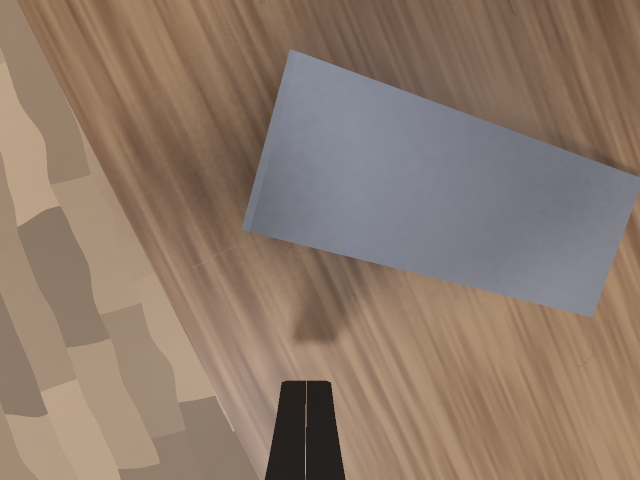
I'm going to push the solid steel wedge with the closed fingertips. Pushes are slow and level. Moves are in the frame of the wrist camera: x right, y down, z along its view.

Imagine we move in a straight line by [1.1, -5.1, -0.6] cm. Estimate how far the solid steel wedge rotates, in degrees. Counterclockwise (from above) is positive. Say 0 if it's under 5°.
-12

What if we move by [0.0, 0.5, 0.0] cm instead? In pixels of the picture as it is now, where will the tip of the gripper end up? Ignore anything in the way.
[306, 403]

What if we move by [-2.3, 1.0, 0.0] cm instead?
[225, 421]
